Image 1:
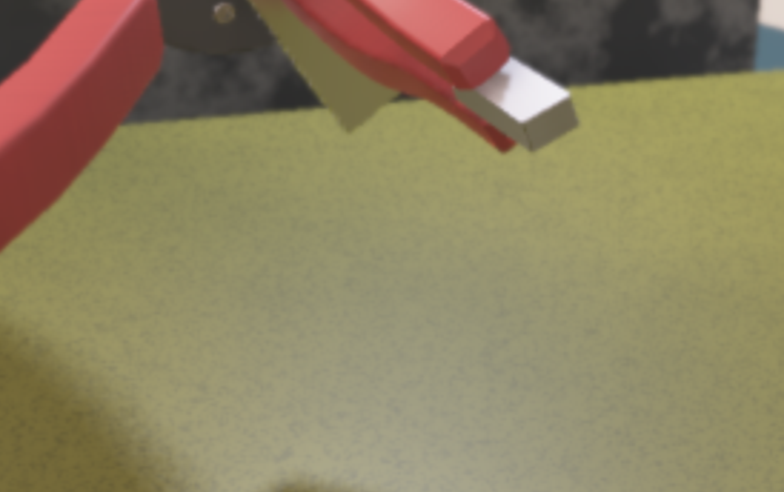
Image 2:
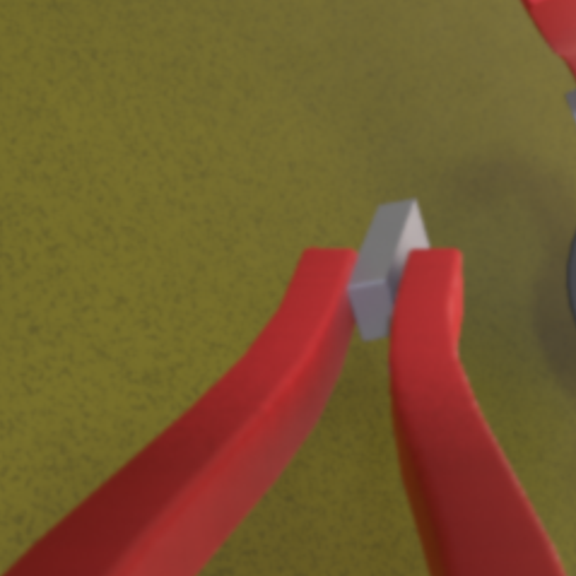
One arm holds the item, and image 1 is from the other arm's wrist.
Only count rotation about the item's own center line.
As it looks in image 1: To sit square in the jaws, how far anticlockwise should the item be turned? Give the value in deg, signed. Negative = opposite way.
13
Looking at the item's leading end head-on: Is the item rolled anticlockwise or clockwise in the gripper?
Clockwise
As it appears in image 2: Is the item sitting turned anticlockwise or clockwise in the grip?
Anticlockwise
